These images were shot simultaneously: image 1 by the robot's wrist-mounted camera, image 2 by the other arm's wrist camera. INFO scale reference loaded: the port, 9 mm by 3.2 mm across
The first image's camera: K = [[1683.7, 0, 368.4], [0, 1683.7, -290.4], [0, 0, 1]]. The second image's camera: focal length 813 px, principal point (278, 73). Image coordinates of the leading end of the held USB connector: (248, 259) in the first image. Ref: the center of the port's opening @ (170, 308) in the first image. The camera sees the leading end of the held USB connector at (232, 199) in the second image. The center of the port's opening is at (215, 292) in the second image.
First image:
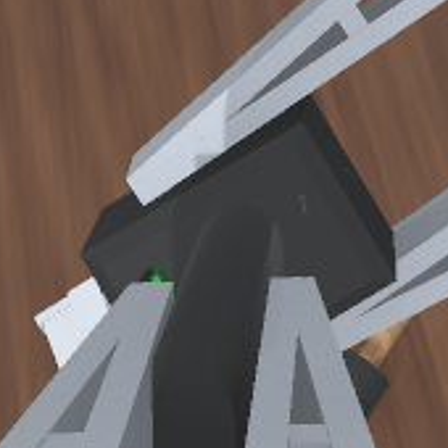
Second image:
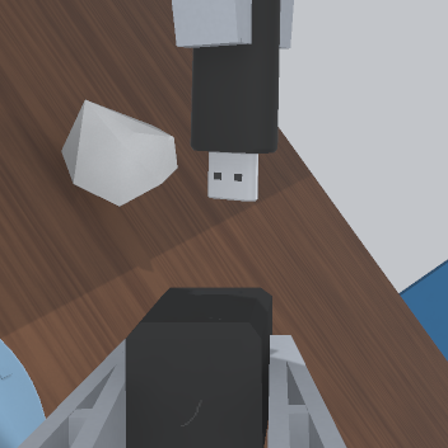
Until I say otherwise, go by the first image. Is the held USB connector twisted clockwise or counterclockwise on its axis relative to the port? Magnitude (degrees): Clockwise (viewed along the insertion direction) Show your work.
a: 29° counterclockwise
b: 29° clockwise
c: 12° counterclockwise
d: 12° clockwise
Across its tip, its midline runs from (234, 260) to (262, 259)
Matched to the port, that would run from (236, 266) to (260, 252)
So it's rolled about 29° clockwise
Answer: b
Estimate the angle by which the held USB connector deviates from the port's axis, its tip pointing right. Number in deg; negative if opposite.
1
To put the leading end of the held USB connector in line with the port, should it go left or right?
Left
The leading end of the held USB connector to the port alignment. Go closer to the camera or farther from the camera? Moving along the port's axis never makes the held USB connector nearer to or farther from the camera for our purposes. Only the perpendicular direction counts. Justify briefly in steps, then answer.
The first image: tip at (248, 259), port at (170, 308)
The second image: tip at (232, 199), port at (215, 292)
Let g be the gap along the axis, d the offset away from the first image's camera, and s the offset to the right in the first image
s ≈ 6.0 mm
In the first image it looks -5.8 mm out along the axis: 0.35 g + 0.94 d - 0.05 s = -5.8
In the second image it looks 13.2 mm out along the axis: 0.98 g + 0.17 d - 0.13 s = 13.2
Solving: g = 16.3 mm, d = -11.9 mm
Answer: Farther
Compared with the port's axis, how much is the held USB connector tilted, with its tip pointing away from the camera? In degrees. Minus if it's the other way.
1
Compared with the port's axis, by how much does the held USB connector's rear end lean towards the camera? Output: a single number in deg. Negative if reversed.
1
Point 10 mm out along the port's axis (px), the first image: (158, 346)
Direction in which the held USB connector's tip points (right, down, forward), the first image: [0.01, 0.02, 1.00]
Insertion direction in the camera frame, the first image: [-0.01, 0.00, 1.00]
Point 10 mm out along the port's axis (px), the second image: (214, 230)
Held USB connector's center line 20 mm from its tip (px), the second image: (235, 63)
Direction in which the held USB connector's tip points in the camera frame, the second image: [-0.02, 1.00, -0.05]
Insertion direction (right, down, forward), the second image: [0.01, 1.00, -0.05]
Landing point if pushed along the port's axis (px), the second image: (233, 311)
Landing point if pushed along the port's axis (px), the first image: (258, 205)
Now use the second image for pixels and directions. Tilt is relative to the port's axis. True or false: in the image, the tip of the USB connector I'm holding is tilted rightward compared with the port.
False
